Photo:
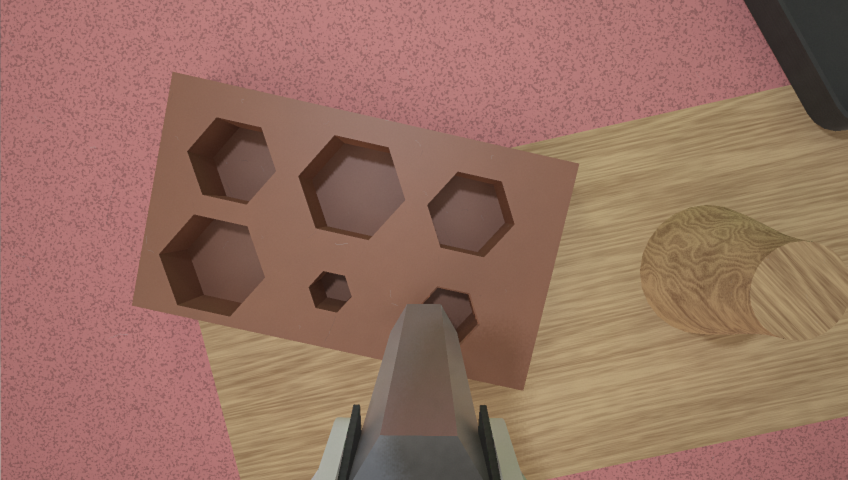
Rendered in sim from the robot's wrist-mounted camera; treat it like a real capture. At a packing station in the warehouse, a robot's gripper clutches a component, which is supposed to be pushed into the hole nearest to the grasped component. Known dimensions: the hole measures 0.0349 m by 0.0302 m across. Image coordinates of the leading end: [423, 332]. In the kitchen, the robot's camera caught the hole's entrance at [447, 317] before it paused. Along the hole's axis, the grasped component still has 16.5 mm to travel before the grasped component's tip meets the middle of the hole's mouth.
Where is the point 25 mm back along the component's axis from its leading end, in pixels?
[423, 348]

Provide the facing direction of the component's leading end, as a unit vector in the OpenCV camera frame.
[0.01, -0.08, 1.00]

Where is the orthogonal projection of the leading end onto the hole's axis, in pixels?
[448, 325]

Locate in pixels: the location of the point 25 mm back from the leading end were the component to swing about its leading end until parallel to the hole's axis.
[423, 348]

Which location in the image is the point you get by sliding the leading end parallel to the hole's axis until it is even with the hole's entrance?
[423, 323]

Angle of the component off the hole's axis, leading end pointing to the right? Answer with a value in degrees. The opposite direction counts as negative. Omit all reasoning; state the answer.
0

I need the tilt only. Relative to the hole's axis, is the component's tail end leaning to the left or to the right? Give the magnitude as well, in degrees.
0 degrees

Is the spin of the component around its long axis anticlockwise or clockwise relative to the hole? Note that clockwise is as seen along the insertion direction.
Anticlockwise

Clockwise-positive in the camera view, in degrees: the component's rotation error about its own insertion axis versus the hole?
-12°

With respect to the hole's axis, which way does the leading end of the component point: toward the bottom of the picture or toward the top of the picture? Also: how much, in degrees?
0 degrees

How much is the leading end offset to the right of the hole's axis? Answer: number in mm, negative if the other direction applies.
-13.0

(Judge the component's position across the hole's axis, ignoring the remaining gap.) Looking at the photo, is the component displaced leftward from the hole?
Yes

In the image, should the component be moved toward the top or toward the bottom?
Top
